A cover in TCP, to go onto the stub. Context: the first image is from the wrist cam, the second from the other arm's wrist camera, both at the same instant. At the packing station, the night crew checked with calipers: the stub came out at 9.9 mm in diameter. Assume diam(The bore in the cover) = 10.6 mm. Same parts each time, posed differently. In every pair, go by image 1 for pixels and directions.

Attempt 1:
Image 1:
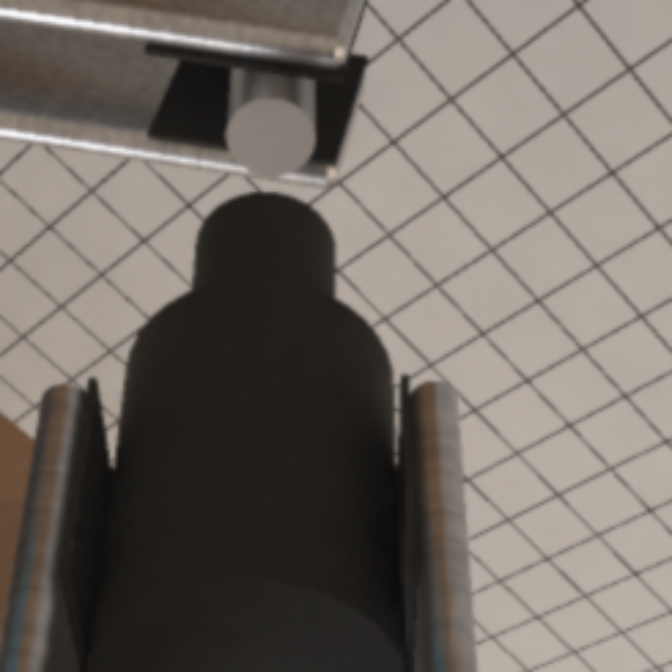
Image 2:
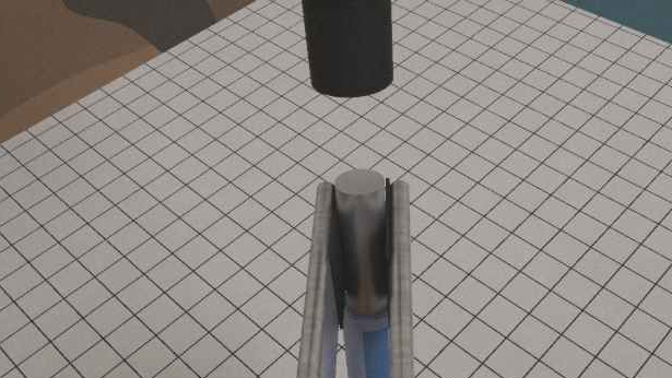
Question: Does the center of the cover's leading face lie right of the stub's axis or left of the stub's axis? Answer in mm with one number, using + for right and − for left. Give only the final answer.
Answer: 0.0
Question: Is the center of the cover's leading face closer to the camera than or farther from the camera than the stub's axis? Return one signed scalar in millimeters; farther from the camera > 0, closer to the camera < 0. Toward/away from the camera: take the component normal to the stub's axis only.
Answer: 0.0
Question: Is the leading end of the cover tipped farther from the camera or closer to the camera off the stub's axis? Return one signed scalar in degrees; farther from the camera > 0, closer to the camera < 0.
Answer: 0
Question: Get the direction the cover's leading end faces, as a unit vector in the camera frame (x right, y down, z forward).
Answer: [0.00, -0.77, 0.63]

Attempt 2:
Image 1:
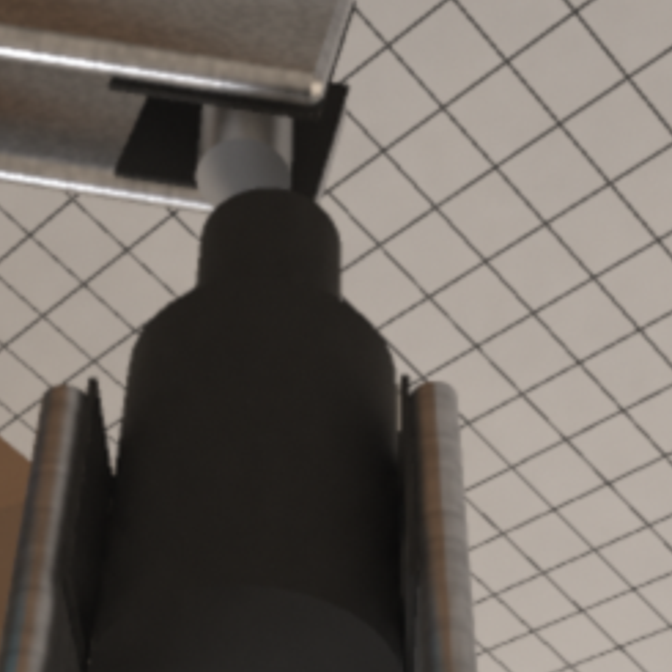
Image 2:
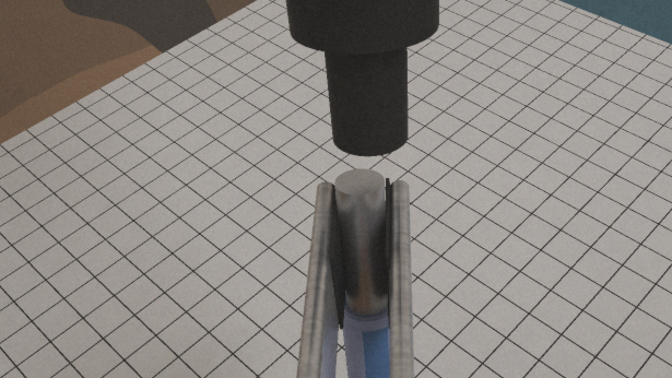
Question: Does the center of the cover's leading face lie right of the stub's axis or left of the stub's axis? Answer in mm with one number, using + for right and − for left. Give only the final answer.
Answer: 3.1
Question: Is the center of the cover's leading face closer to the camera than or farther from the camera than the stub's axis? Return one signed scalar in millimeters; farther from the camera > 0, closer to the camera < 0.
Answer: 2.4
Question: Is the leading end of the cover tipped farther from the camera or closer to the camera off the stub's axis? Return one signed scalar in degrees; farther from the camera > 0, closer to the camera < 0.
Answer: 0
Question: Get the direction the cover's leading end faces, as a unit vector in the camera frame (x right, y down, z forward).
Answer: [0.02, -0.78, 0.62]
